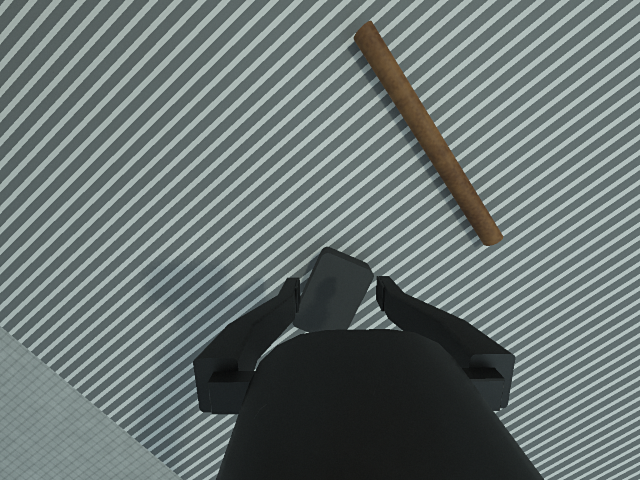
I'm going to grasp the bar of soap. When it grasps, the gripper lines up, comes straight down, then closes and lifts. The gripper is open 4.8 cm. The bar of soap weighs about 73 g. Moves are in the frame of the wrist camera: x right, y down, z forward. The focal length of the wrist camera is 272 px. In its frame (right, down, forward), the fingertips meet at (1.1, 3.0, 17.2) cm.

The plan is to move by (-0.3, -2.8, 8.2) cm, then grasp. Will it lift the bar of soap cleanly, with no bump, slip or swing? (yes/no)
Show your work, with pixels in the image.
Open fingertips: (302, 243) and (354, 242)
Their height above the table: 0.6 cm
Way in: clear.
The fingers overlap it by 1.7 cm from their tips.
They meet a corner or a slope.
That's too steep for friction to hold.
Answer: no

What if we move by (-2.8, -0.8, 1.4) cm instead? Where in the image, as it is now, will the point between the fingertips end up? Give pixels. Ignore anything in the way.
(296, 273)

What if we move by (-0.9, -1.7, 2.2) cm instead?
(323, 259)

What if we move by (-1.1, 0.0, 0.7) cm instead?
(320, 286)

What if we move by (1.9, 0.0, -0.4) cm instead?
(368, 289)

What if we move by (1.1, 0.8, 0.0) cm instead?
(356, 300)

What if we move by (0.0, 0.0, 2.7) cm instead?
(335, 281)

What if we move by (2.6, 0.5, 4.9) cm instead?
(365, 284)

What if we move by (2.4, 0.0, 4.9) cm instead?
(363, 277)
